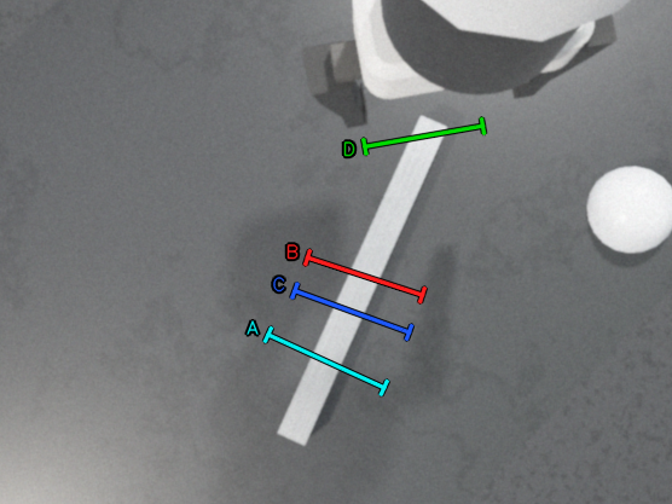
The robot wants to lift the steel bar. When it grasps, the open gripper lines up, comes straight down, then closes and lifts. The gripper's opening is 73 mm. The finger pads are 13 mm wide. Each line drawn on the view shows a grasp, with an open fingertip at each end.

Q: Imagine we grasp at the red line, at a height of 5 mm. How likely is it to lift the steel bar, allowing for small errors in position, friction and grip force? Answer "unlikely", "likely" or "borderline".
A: likely
